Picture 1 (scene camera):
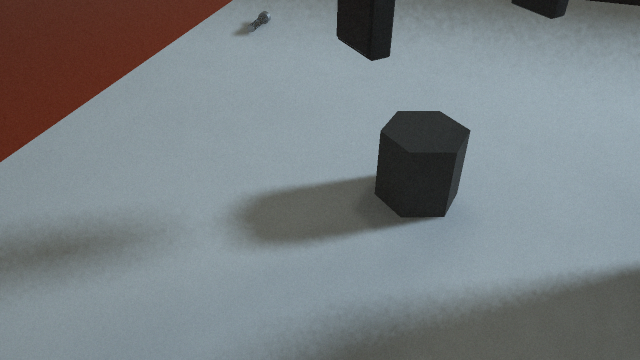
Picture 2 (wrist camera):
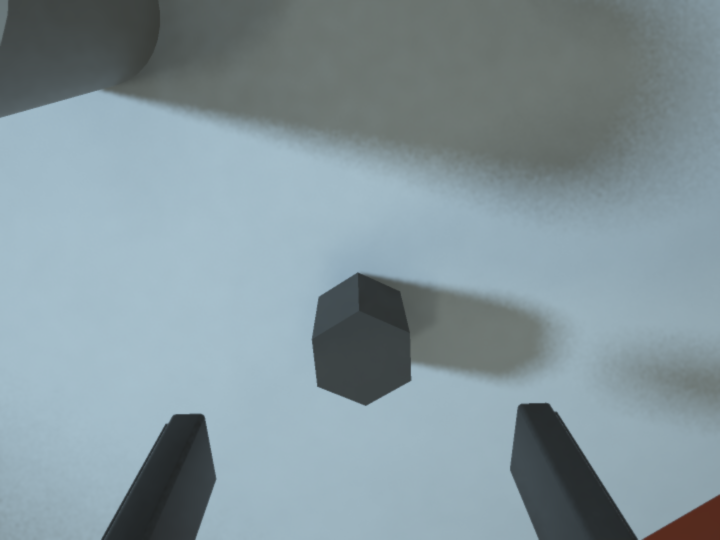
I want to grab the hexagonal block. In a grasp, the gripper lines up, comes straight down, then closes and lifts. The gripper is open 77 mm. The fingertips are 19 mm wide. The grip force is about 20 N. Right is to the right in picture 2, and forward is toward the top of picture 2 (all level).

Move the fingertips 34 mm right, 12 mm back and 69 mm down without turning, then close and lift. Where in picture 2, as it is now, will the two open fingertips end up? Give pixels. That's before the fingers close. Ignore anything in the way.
[348, 346] and [537, 341]

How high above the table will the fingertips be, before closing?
17 mm

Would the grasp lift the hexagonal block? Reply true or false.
false

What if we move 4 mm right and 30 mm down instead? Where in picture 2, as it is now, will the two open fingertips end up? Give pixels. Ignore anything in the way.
[252, 378] and [496, 371]

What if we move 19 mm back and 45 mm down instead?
[253, 397] and [465, 391]

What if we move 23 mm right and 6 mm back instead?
[303, 466] and [597, 456]

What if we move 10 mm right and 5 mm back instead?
[253, 461] and [550, 451]
